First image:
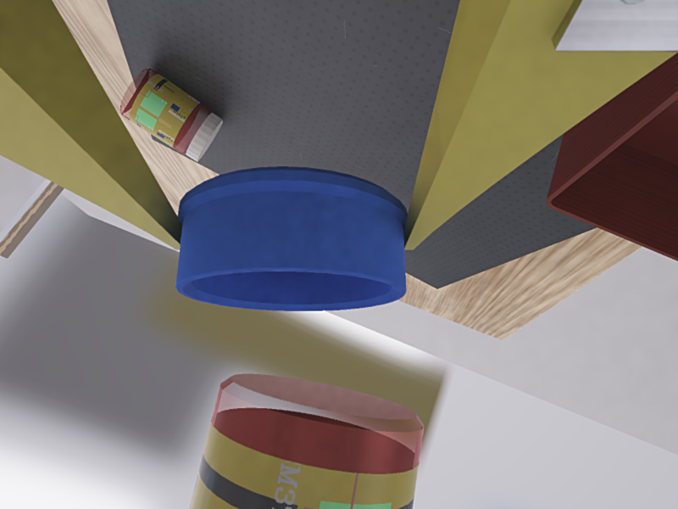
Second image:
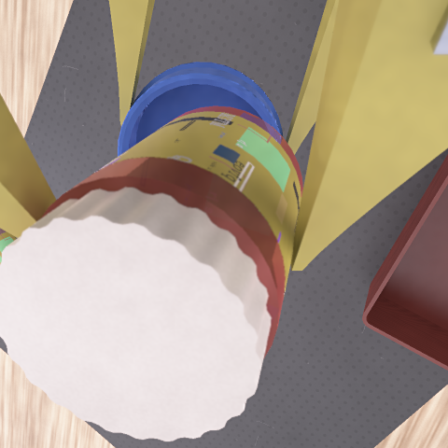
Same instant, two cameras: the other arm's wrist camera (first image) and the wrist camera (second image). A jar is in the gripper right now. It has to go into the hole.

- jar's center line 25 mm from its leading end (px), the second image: (203, 220)
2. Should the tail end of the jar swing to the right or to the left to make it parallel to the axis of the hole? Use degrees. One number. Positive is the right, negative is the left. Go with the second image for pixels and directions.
11
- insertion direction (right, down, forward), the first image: [0.00, -0.96, 0.28]
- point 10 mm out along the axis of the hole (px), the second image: (199, 172)
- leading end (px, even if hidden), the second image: (223, 188)
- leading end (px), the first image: (323, 393)
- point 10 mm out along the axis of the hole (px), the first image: (293, 332)
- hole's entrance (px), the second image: (201, 163)
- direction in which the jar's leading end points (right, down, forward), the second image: [0.19, -0.51, 0.84]
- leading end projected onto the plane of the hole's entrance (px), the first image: (324, 294)
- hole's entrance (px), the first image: (294, 296)
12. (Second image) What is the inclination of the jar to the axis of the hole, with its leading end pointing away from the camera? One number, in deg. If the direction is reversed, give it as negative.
-2
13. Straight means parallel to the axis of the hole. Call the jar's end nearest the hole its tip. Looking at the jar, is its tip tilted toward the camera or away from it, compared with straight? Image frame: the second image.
toward
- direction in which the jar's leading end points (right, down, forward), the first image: [0.19, -0.96, 0.21]
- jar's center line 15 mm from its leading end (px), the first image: (311, 455)
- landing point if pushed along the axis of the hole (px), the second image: (225, 164)
